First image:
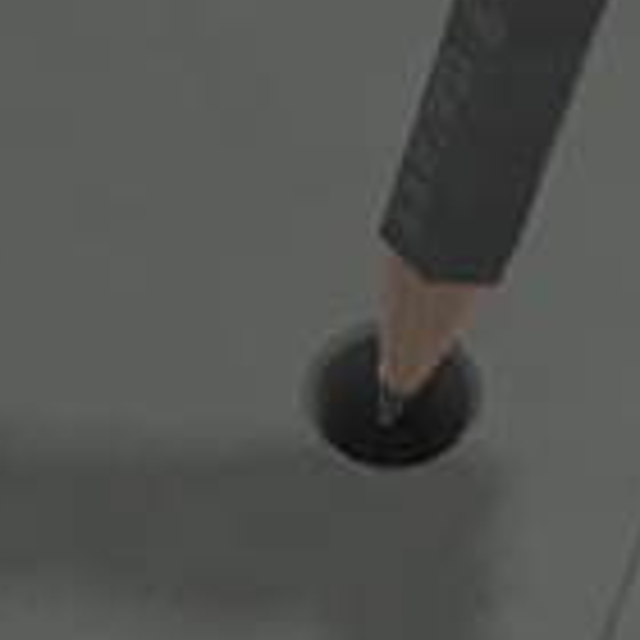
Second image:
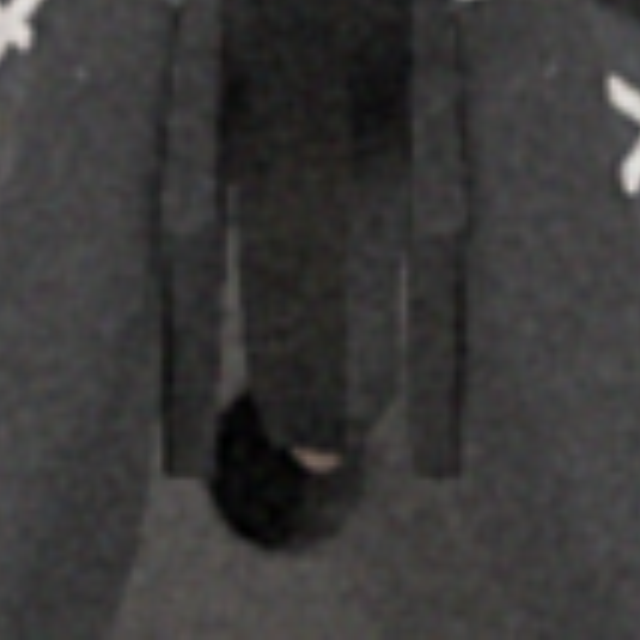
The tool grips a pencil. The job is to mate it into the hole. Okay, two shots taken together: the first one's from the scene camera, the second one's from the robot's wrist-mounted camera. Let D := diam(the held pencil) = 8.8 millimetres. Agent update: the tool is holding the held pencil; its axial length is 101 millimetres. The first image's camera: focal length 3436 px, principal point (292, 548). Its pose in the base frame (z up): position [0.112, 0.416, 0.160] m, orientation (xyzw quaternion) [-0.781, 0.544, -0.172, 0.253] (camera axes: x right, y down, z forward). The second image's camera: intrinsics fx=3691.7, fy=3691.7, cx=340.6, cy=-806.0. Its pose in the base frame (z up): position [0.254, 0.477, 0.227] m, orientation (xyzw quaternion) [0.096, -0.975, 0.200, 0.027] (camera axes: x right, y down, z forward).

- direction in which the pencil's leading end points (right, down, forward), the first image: [-0.20, 0.61, 0.76]
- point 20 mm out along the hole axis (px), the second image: (350, 446)
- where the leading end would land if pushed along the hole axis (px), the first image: (385, 422)
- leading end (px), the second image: (322, 466)
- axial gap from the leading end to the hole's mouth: 0.0 cm
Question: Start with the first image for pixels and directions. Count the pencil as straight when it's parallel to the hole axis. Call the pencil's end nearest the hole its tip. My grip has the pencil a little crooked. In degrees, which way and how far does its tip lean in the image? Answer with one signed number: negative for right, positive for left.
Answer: 14°
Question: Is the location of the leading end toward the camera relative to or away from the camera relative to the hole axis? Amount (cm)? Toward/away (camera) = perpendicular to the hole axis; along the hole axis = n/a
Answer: 0.2 cm toward
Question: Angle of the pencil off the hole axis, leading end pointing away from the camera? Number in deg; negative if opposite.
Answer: -8
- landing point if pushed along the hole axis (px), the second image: (321, 466)
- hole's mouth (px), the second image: (288, 464)
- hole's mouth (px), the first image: (392, 395)
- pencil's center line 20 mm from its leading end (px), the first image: (462, 199)
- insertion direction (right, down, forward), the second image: [-0.19, 0.36, 0.91]
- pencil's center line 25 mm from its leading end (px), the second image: (320, 342)
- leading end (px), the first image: (385, 420)
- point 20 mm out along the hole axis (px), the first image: (386, 208)
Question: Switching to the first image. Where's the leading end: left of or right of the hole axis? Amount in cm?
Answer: 0.0 cm
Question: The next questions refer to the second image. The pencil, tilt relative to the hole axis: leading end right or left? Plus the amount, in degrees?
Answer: 11° right
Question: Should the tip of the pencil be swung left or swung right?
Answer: It should be swung left.
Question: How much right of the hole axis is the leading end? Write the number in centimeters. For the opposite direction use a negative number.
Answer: 0.2
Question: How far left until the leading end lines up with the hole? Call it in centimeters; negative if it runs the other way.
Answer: 0.2
